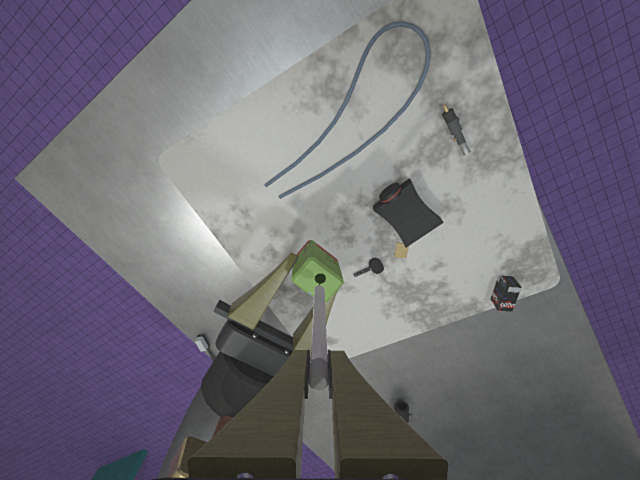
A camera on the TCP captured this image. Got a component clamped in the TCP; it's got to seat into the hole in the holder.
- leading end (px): [319, 284]
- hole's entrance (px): [320, 278]
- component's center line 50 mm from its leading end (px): [319, 308]
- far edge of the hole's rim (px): [320, 283]
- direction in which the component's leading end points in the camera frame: [0.00, -0.18, 0.98]
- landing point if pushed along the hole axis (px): [318, 278]
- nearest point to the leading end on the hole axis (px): [321, 284]
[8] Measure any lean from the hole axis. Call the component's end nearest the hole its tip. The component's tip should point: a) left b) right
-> a
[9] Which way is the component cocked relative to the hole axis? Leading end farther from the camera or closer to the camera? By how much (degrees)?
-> farther, 8.1 degrees
